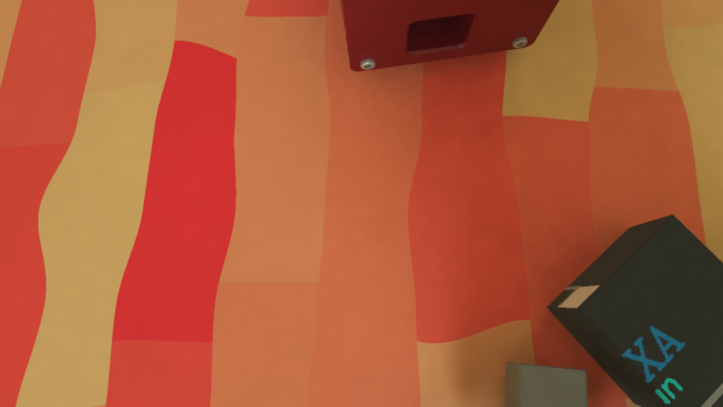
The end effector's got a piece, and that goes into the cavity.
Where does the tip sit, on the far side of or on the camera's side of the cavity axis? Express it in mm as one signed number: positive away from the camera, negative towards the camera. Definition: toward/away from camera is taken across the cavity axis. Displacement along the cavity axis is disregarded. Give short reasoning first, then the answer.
Tip at (543, 365), cavity at (439, 35)
Gap along the axis ≈ 91.9 mm
Pushed straight in, it lands at (470, 44)
Its miss has a component of 16.6 px away from the camera
Scale that way ≈ 1.54 px/mm
Offset = 16.6 / 1.54 = 10.8 mm
So: 10.8

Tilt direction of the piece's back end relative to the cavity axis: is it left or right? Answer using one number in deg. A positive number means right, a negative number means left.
-12

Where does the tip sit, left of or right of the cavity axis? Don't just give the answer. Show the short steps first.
Tip at (543, 365), cavity at (439, 35)
Gap along the axis ≈ 91.9 mm
Pushed straight in, it lands at (470, 44)
Its miss has a component of 28.3 px right
Scale that way ≈ 3.45 px/mm
Offset = 28.3 / 3.45 = 8.2 mm
So: right

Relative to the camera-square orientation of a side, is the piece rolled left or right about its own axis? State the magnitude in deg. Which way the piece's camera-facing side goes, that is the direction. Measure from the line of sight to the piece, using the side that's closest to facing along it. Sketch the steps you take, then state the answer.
Across its tip, its midline runs from (511, 362) to (575, 368)
Square to the camera, that would run from (510, 362) to (577, 369)
So it's rolled about 17° right
So: right, 17 degrees

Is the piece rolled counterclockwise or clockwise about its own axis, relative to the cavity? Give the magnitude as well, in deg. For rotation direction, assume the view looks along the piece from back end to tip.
0 degrees

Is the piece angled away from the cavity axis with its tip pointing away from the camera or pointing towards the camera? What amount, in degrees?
away, 7 degrees
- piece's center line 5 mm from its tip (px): (543, 387)
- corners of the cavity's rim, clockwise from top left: (410, 23), (476, 14), (465, 46), (406, 54)
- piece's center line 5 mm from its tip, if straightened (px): (548, 386)
